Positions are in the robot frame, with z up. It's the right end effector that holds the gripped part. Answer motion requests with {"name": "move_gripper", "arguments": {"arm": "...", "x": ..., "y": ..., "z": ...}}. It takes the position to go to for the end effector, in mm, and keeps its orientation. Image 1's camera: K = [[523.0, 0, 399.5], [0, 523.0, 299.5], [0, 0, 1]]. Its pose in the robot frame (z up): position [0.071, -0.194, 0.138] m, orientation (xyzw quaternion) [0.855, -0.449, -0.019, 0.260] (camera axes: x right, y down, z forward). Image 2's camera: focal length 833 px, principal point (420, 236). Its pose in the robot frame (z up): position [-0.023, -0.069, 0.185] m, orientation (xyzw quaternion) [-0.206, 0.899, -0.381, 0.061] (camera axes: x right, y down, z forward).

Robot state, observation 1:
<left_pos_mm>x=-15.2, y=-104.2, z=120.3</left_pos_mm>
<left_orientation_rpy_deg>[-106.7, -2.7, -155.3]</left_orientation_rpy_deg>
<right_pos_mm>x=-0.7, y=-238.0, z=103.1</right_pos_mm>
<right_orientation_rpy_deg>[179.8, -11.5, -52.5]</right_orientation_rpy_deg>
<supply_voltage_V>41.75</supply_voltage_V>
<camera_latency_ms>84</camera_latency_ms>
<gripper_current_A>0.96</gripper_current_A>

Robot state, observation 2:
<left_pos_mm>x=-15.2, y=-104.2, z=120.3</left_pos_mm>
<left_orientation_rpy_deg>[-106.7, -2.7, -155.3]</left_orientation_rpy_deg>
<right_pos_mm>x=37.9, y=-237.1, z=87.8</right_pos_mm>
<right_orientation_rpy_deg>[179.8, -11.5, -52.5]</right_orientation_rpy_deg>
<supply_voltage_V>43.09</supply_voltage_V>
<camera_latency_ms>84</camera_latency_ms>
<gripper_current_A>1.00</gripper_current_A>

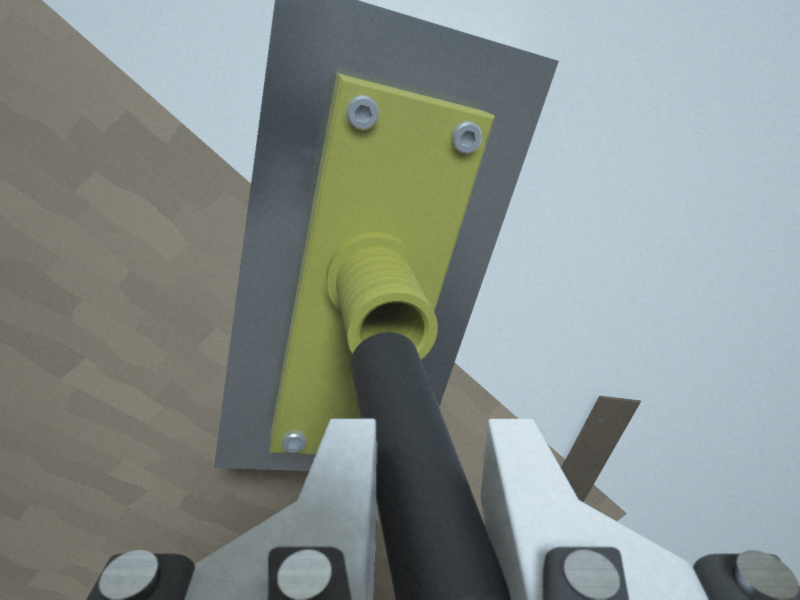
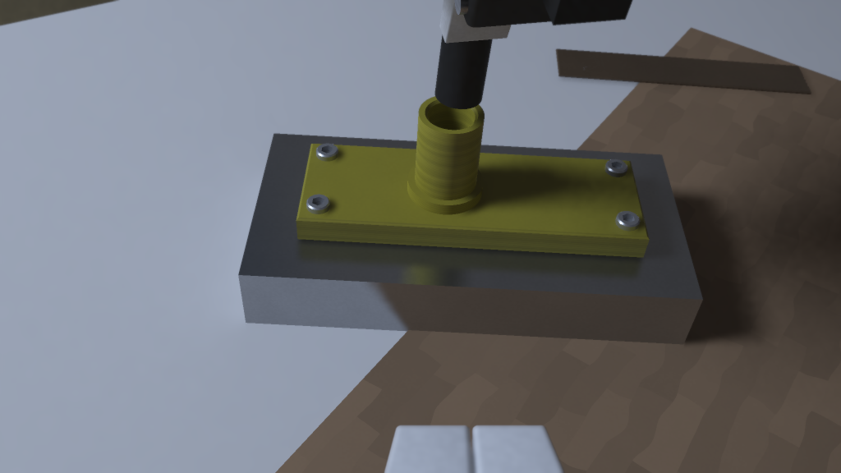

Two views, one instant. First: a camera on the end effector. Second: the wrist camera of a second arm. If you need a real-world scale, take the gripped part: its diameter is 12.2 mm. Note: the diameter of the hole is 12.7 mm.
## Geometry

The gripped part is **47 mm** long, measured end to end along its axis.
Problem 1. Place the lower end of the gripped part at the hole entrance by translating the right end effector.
{"name": "move_gripper", "arguments": {"arm": "right", "x": 40.1, "y": -239.4, "z": 79.8}}
